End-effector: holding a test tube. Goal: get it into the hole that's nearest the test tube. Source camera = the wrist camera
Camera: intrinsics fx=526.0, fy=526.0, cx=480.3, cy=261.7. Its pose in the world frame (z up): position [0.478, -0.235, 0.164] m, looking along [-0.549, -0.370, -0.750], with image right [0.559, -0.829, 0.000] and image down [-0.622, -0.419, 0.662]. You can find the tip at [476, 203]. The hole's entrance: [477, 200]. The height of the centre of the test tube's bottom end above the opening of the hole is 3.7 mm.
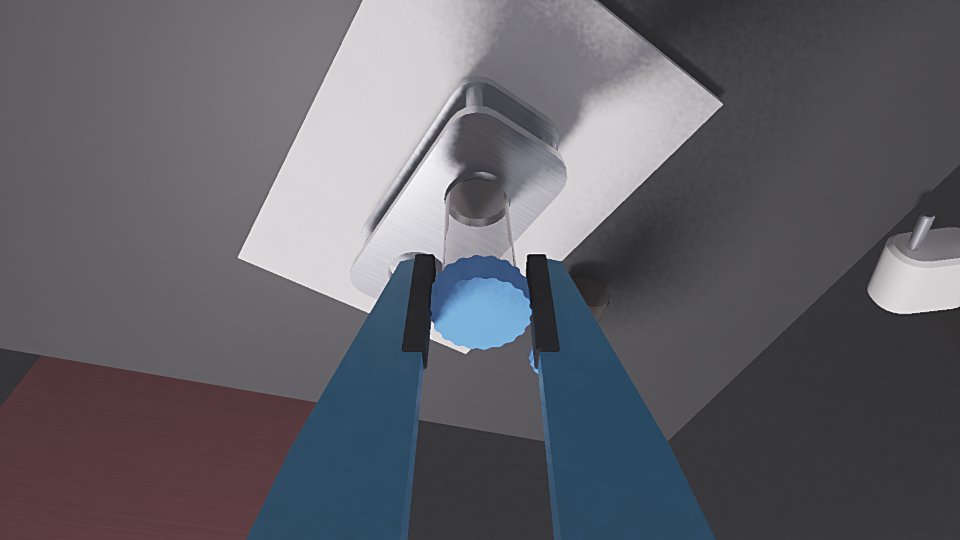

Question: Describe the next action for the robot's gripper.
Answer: Shift the test tube 1 mm away from the camera. Then guide it straight in.
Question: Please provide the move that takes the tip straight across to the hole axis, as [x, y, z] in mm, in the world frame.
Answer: [-1.1, -0.9, 0.0]
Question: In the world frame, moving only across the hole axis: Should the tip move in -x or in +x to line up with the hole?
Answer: -x
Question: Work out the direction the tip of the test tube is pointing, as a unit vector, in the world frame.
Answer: [-0.04, 0.01, -1.00]
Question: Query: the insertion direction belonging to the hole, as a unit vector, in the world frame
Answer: [0.00, 0.00, -1.00]
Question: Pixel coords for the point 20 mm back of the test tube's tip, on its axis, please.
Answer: [478, 244]
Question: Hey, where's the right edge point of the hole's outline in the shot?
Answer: [510, 200]
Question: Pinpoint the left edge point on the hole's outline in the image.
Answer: [444, 200]
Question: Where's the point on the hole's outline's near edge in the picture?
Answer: [477, 171]
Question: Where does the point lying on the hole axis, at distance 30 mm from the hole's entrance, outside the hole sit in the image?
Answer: [477, 265]
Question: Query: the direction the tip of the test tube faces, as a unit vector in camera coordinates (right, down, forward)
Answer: [-0.03, -0.64, 0.77]
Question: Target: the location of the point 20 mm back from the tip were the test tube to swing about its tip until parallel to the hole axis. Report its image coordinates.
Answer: [476, 246]
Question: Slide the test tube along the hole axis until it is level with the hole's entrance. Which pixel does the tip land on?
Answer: [477, 196]
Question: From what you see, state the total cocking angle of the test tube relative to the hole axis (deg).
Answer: 2
